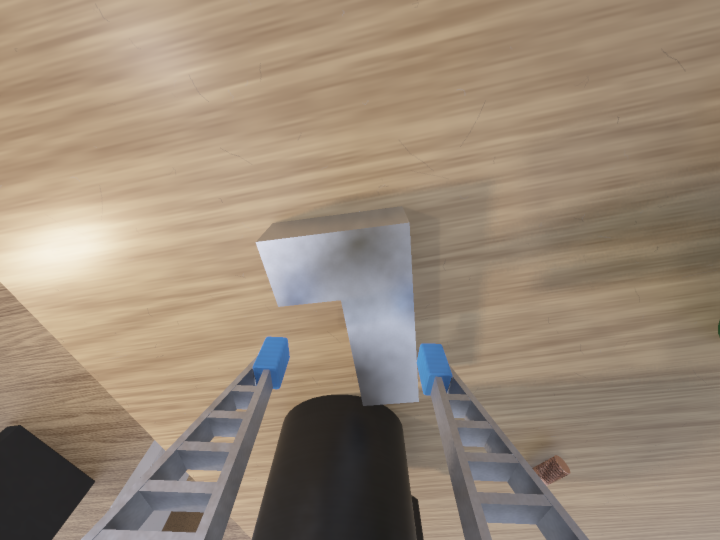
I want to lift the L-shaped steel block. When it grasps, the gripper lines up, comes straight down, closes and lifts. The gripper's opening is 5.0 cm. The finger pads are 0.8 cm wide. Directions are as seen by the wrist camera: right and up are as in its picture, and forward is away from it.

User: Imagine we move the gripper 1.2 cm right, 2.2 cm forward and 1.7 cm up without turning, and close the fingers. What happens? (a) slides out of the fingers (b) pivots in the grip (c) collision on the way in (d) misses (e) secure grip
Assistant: e

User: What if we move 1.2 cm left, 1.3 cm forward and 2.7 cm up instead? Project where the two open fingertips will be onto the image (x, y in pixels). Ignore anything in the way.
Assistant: [270, 276] and [384, 281]

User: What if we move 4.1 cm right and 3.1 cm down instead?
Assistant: [394, 428] and [522, 433]
